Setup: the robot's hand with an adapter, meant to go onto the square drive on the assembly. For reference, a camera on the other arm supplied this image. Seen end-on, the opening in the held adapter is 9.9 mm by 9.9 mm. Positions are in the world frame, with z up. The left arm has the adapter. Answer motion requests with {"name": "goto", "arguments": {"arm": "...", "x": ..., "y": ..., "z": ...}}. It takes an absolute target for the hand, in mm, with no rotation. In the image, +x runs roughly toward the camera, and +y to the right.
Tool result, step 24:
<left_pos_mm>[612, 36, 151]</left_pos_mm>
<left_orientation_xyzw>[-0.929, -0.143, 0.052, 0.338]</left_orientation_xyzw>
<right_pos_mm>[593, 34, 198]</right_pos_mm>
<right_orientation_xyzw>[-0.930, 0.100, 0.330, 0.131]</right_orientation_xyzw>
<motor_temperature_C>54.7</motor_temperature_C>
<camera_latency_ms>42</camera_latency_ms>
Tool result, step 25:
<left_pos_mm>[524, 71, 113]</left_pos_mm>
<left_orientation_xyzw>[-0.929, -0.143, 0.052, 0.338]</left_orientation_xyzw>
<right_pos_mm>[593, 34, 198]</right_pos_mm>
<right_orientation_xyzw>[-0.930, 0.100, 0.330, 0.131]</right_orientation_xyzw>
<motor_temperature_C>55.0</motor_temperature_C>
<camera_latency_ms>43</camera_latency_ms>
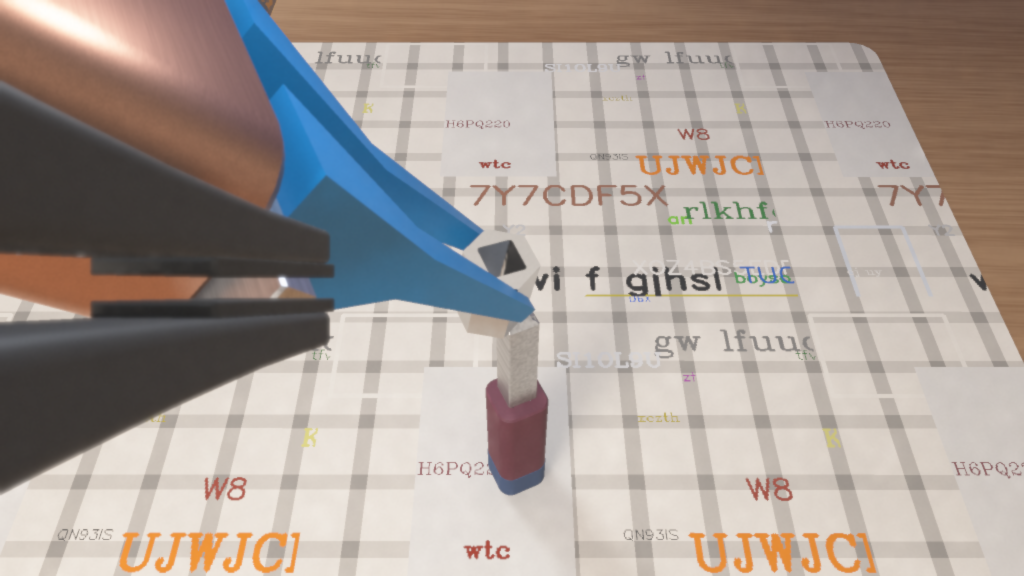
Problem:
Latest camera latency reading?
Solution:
43 ms
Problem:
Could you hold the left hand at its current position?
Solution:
{"name": "goto", "arguments": {"arm": "left", "x": 524, "y": 71, "z": 113}}
